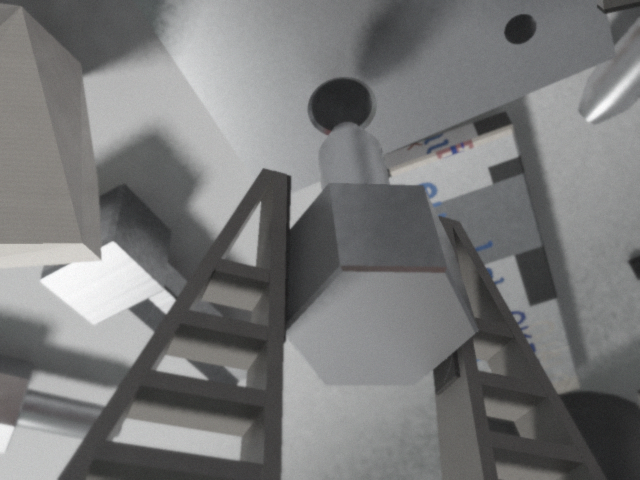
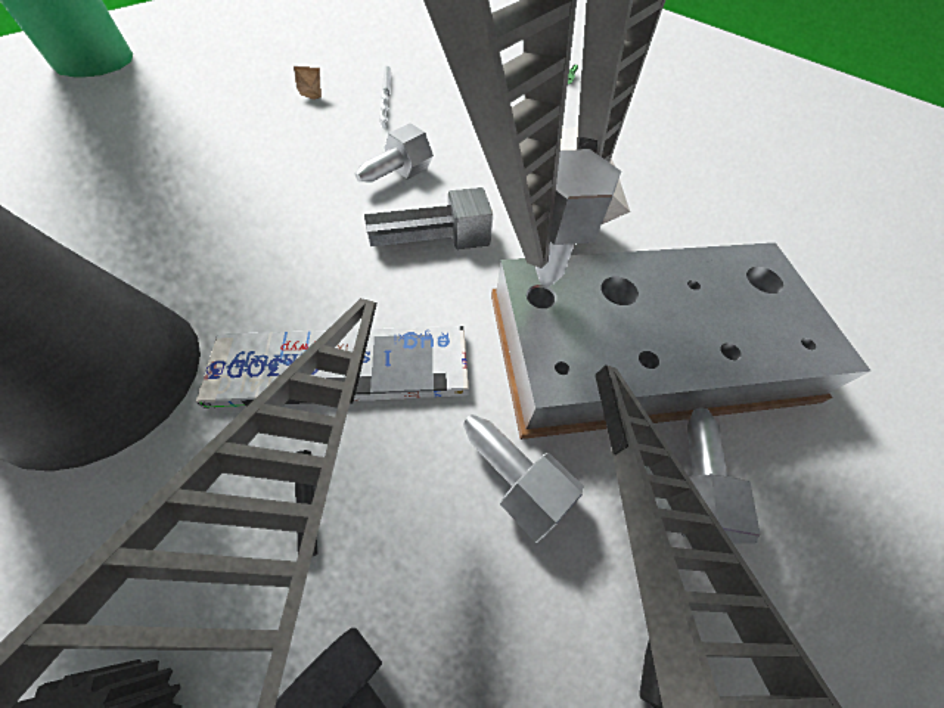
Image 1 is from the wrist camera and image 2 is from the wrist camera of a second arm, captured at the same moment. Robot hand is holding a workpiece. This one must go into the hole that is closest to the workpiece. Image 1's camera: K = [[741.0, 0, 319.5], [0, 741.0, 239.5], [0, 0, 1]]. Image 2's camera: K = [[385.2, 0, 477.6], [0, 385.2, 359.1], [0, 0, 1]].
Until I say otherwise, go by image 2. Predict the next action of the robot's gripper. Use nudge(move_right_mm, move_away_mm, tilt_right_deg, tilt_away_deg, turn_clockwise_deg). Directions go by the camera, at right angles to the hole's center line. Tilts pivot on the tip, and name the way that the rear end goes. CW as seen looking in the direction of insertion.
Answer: nudge(-0.1, -0.1, 0, 0, 0)
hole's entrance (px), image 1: [342, 108]
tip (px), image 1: [346, 135]
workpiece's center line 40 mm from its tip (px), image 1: [376, 305]
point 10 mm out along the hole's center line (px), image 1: [347, 139]
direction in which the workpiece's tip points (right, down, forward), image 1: [-0.07, -0.66, 0.75]
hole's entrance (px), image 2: [541, 296]
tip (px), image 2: [546, 281]
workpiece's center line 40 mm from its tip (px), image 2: [575, 186]
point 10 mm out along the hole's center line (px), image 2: [546, 279]
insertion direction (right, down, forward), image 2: [-0.06, 0.51, 0.86]
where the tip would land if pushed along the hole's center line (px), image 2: [541, 296]
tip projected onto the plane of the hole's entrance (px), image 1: [341, 107]
